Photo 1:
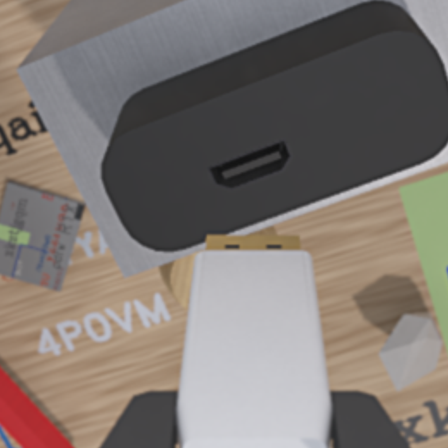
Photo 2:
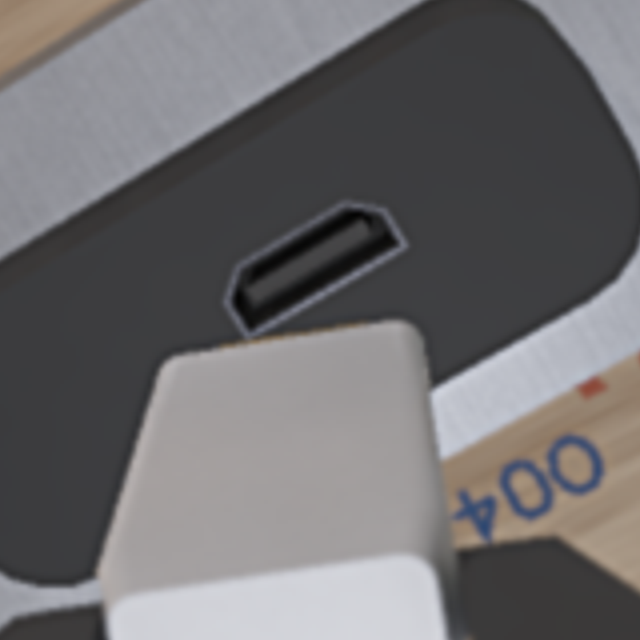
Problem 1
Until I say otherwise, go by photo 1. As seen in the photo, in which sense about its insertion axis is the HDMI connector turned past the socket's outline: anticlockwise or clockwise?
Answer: clockwise
